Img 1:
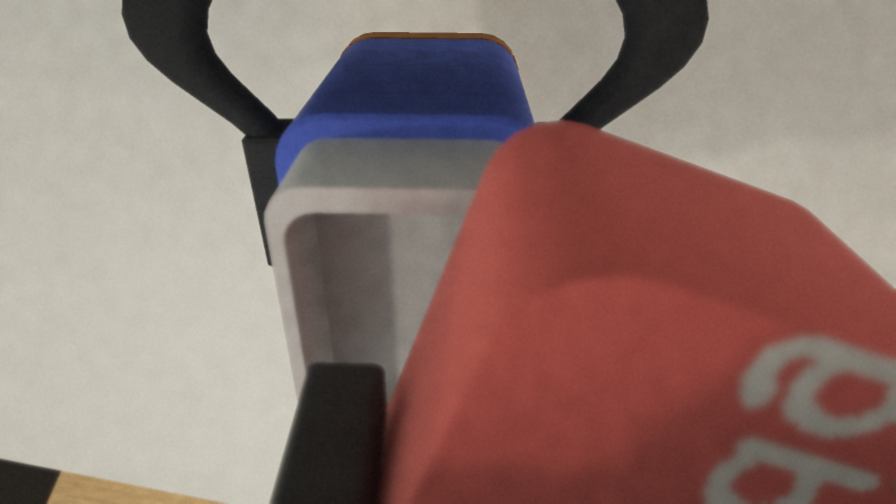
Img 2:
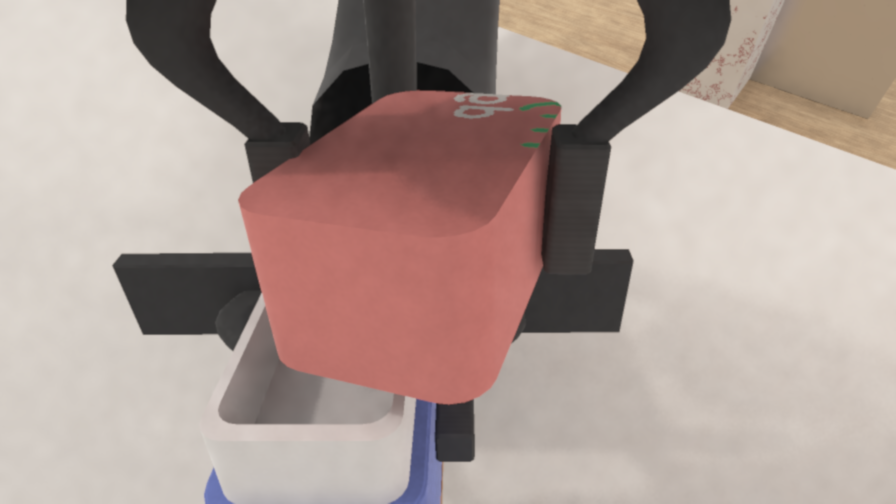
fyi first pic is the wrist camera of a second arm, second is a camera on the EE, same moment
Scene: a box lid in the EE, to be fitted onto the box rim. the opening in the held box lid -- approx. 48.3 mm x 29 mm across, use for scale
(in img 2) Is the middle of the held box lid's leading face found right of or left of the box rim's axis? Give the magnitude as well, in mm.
18.4 mm right
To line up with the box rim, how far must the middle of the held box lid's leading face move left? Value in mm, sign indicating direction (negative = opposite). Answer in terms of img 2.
+18.4
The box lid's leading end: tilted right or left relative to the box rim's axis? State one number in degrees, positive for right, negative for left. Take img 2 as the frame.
+1.3
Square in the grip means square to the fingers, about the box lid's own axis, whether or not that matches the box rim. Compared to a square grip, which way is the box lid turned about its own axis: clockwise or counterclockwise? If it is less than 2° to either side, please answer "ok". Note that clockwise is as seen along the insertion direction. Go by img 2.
Clockwise
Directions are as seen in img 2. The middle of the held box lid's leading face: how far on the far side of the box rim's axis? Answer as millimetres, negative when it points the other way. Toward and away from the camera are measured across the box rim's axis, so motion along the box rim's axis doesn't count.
+1.4
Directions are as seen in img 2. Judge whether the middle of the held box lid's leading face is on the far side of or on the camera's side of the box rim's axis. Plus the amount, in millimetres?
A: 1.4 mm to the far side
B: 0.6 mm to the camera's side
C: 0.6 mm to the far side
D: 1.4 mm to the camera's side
A
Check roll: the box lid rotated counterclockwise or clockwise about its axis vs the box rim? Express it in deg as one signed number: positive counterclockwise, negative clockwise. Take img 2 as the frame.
-18.9
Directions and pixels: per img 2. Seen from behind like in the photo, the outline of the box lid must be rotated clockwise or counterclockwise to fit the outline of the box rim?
counterclockwise
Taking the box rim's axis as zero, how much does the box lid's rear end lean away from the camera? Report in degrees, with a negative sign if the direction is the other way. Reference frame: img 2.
+1.6
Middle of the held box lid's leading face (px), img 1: (562, 373)
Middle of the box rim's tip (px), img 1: (405, 365)
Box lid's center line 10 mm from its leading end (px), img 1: (575, 445)
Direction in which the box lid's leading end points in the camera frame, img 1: [0.05, -0.51, 0.86]
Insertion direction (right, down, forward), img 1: [0.02, -0.53, 0.85]
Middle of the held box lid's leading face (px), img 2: (434, 281)
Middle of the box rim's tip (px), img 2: (328, 326)
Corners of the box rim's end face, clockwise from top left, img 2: (281, 251), (420, 250), (400, 441), (189, 441)
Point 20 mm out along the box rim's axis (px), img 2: (311, 223)
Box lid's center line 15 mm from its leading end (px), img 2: (428, 201)
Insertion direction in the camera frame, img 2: [0.02, 0.85, 0.53]
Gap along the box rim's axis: 5.8 mm
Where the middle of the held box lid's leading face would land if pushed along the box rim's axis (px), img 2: (435, 308)
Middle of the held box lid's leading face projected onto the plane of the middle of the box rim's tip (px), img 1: (555, 338)
